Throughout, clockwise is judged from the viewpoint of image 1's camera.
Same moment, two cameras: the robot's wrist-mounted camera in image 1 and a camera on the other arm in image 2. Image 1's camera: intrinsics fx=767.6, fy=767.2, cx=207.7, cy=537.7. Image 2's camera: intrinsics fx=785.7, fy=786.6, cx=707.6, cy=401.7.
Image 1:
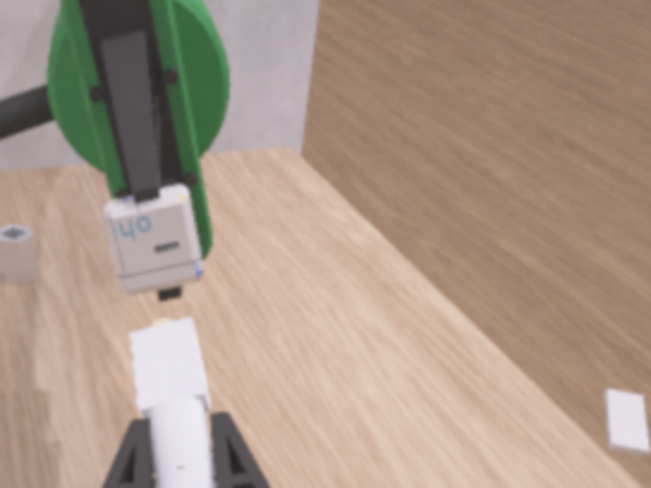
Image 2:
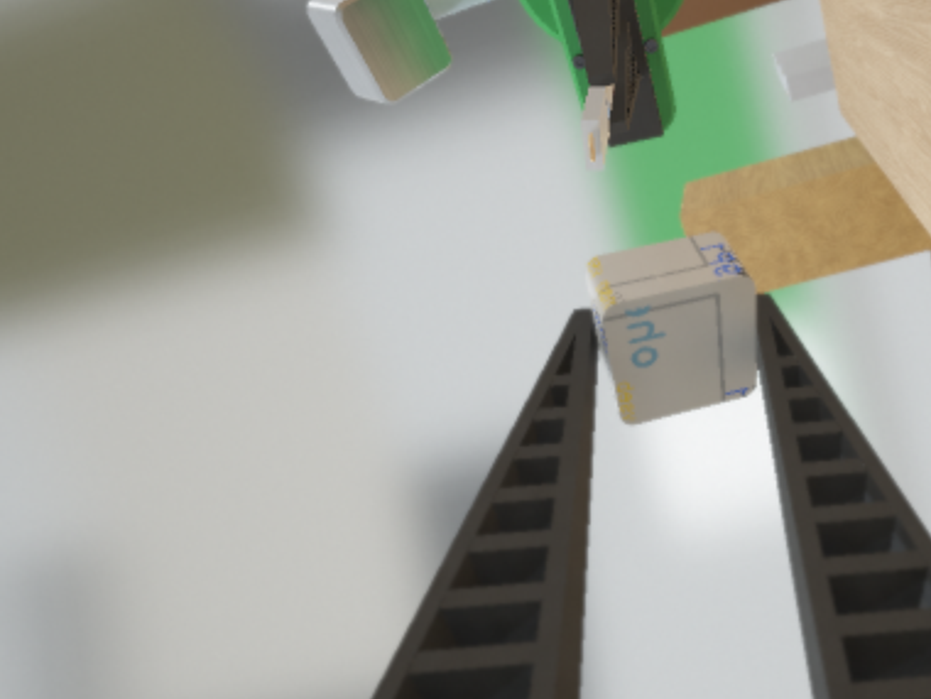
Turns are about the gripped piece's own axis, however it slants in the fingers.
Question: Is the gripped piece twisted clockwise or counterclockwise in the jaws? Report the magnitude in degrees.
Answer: Counterclockwise, 9.3 degrees
